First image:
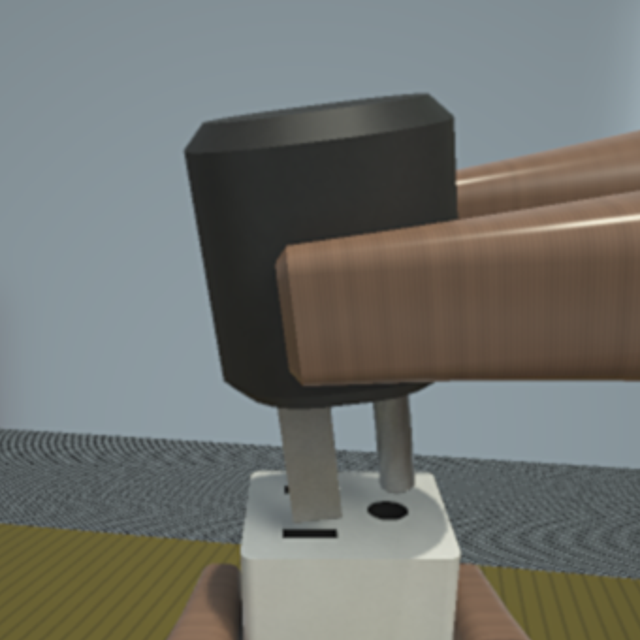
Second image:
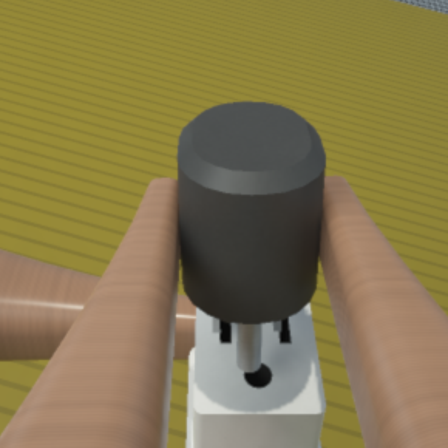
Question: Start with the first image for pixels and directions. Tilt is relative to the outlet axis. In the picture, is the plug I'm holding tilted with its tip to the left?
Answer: No
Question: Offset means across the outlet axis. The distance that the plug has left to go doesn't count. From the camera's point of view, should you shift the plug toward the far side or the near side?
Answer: The far side
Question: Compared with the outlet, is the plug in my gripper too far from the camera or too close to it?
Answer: It's too close to the camera.
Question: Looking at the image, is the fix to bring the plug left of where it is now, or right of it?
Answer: The fix is to bring it left.
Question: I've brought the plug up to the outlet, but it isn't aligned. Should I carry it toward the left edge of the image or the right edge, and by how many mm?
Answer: The left edge, 1.1 mm
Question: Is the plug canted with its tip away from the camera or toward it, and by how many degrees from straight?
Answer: Tip away from the camera, 2°
